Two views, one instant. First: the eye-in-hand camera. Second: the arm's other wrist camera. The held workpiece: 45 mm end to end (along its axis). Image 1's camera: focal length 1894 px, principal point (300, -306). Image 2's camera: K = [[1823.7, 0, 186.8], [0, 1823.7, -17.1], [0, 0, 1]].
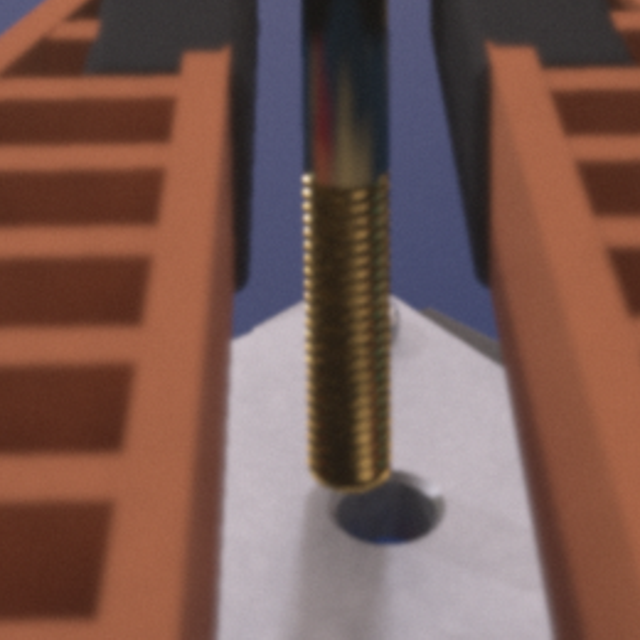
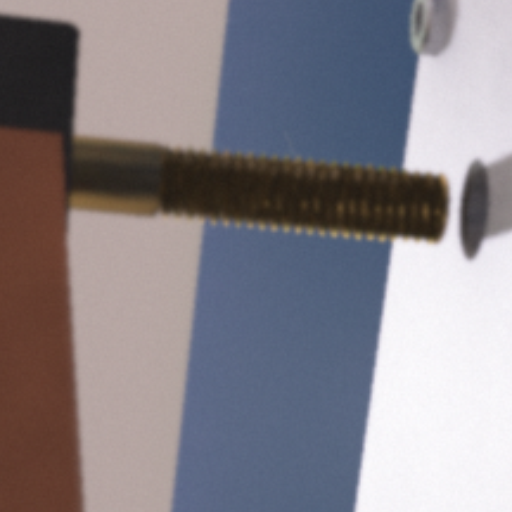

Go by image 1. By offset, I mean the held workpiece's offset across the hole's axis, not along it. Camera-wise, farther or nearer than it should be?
Farther
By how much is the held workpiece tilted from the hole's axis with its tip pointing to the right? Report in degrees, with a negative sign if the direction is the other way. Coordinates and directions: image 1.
0
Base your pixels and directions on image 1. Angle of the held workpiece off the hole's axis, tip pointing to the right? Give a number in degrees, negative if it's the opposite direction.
0
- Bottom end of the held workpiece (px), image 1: (349, 468)
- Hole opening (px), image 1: (386, 506)
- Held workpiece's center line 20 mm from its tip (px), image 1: (346, 205)
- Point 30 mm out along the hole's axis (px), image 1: (384, 102)
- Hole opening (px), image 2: (473, 209)
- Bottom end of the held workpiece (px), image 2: (441, 209)
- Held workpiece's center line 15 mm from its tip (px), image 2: (255, 190)
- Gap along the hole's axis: 1.7 mm
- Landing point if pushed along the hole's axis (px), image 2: (462, 211)
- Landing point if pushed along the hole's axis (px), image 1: (349, 490)
